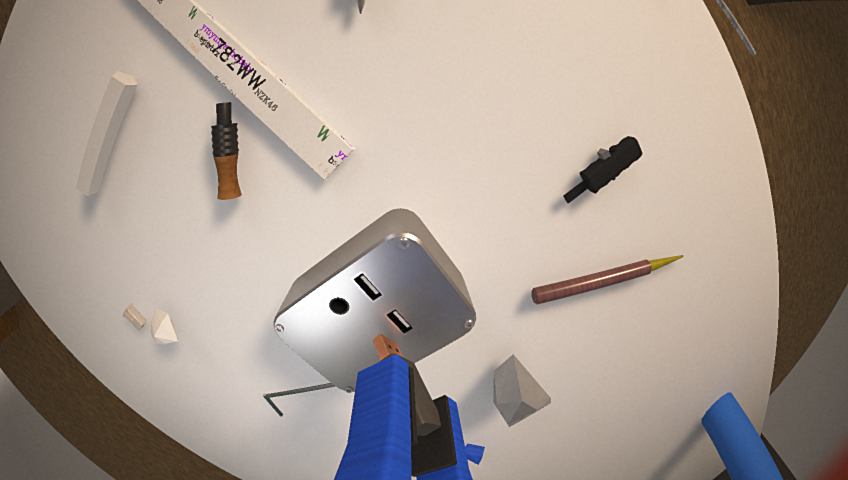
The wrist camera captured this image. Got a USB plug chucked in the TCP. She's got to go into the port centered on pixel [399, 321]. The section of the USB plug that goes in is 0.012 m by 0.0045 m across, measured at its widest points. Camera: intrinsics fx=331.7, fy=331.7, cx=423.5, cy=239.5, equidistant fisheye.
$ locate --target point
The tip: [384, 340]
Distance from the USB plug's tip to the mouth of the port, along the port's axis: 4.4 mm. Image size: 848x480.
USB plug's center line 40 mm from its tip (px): [422, 426]
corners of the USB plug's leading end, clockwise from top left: [371, 339], [380, 333], [397, 342], [389, 348]
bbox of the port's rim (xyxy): [385, 309, 413, 333]
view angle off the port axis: 36 degrees
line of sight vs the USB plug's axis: 56 degrees
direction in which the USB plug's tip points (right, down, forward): [-0.39, -0.57, 0.72]
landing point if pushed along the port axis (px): [385, 334]
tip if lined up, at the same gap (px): [399, 328]
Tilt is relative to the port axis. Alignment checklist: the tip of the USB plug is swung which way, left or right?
left
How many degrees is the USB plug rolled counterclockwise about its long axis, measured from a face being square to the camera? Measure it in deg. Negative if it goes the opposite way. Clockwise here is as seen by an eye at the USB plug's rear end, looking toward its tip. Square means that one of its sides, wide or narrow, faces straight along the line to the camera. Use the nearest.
+25
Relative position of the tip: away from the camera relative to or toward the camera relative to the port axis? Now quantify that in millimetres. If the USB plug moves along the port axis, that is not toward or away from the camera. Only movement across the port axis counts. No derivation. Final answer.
away, 6.9 mm
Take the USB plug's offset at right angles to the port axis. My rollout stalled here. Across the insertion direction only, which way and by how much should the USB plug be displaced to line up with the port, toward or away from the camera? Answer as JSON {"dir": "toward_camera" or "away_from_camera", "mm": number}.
{"dir": "toward_camera", "mm": 6.9}
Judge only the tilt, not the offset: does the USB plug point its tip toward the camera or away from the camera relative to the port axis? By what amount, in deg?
toward, 14 degrees
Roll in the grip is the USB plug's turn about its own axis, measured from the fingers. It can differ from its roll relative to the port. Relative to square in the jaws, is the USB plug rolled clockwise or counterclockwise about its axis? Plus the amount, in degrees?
counterclockwise, 2 degrees
